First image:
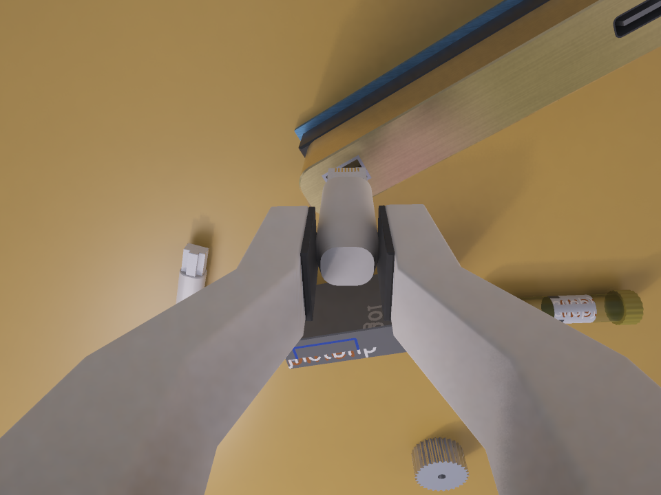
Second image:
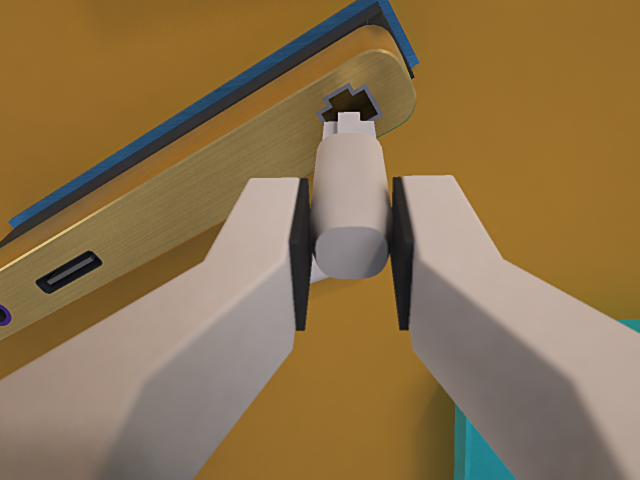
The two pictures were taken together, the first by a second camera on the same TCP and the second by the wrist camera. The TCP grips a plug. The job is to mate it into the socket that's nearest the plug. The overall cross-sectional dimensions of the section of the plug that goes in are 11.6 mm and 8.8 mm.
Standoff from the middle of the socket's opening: 7.4 mm
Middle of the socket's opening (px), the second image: (349,114)

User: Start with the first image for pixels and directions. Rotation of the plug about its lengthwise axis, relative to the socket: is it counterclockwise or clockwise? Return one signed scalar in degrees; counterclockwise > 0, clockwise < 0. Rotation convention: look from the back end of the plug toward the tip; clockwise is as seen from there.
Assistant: -29

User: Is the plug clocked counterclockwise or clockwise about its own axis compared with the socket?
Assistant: Clockwise
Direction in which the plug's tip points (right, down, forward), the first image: [0.04, -0.51, 0.86]
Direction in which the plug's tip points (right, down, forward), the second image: [0.03, -0.52, 0.86]
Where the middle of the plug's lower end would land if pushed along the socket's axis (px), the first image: (346,169)
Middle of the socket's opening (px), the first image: (346,176)
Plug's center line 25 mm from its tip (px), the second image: (350,179)
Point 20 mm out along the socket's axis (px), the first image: (346,201)
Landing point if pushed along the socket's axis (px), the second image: (349,123)

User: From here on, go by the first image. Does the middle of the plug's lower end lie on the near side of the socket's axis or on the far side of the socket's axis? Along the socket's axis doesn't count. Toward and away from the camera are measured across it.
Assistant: Near side

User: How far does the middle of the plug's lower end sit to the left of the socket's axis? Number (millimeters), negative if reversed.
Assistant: -0.2
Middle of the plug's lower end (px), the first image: (347,177)
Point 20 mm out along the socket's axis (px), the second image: (349,143)
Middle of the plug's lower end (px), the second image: (349,134)
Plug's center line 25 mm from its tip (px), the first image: (347,211)

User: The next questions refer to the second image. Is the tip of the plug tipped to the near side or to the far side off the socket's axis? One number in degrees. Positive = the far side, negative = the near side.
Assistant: 0
